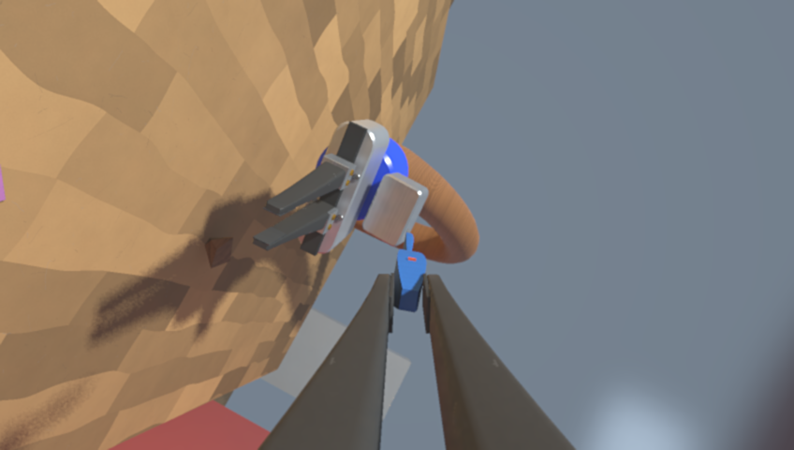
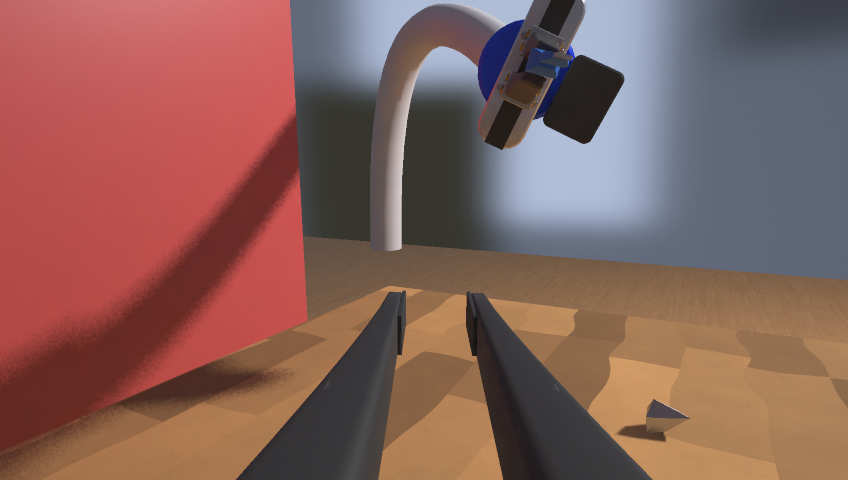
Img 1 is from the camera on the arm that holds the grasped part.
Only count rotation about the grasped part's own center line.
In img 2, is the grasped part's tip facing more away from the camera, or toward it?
Toward
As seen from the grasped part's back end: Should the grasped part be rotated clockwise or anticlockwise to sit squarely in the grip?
Anticlockwise
